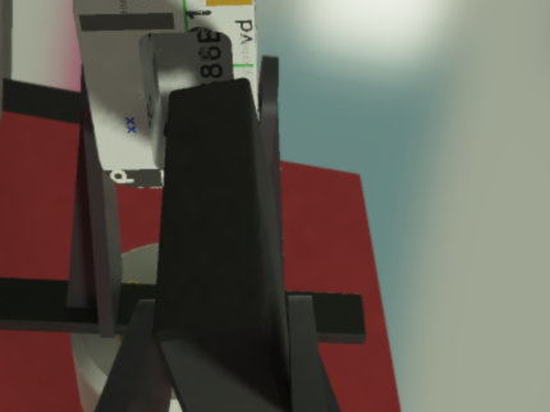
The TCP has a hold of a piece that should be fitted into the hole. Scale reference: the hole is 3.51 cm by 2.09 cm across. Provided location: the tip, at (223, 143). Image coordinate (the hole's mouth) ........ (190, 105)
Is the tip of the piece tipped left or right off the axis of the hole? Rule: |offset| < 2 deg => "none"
Left
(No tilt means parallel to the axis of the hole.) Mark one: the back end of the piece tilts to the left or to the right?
right
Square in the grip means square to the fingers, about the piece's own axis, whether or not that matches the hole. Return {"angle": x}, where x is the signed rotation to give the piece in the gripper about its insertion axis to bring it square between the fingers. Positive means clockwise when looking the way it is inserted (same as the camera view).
{"angle": 8}
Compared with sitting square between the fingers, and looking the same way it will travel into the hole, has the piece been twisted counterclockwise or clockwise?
counterclockwise
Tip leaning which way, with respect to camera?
Toward the camera.
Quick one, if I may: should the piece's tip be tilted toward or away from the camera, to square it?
Away
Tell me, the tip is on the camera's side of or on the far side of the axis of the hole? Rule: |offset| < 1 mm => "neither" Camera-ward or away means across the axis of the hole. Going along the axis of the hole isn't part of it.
Far side
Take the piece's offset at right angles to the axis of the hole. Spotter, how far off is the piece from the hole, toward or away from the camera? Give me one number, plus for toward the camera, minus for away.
-2.3 mm
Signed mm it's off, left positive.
-8.5 mm
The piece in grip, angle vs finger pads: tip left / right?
Left
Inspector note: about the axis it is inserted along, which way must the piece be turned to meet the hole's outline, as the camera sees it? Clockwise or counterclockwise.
clockwise
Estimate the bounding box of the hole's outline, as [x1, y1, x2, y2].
[136, 31, 239, 171]
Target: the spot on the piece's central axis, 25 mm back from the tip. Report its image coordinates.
(225, 211)
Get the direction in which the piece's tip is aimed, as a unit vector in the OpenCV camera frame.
[-0.07, -0.67, 0.74]
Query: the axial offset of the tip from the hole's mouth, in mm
11.8
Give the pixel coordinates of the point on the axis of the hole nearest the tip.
(187, 129)
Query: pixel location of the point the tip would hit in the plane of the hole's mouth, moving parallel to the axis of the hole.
(225, 119)
